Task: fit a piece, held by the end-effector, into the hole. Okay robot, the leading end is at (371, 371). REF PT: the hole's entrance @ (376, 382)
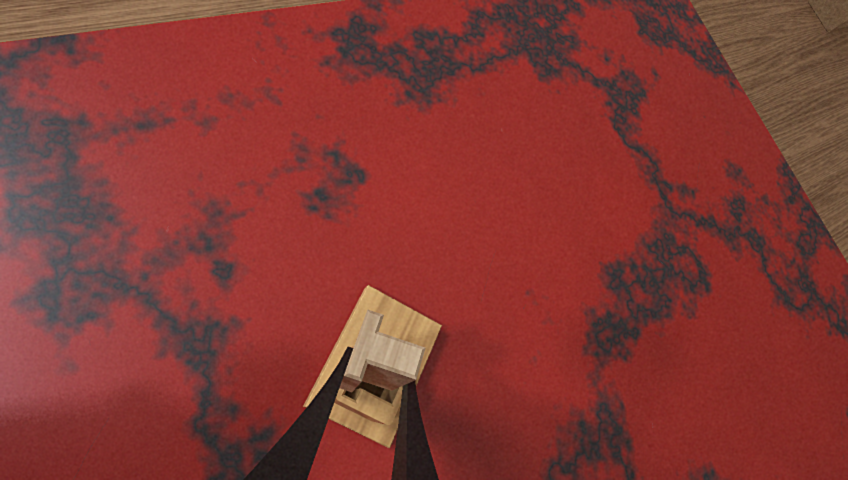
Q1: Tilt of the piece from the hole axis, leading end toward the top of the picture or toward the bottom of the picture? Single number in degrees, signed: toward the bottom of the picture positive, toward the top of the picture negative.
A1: 3
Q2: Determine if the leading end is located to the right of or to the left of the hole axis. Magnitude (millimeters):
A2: 4.6 mm left
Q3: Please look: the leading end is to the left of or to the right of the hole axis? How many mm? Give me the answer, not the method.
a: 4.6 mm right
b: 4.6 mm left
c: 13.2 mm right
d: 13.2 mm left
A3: b
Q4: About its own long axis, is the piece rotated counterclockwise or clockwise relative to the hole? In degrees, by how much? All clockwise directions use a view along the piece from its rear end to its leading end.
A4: 7° counterclockwise
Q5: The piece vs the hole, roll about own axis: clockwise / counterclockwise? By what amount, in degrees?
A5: 7° counterclockwise
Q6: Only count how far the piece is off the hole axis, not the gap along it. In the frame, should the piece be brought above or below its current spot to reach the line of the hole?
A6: Below
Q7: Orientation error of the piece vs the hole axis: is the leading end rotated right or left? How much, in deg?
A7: 9° right
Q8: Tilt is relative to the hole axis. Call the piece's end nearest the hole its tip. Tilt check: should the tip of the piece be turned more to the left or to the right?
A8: left
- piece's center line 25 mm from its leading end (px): (377, 364)
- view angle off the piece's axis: 7°
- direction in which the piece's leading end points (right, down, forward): [-0.19, 0.35, 0.92]
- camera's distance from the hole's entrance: 19.7 cm
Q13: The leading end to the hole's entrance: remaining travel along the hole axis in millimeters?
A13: Hard to tell from nearly end-on: about 6 to 27 mm. A look from the side would help.
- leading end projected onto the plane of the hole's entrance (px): (366, 372)
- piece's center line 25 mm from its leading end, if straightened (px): (388, 368)
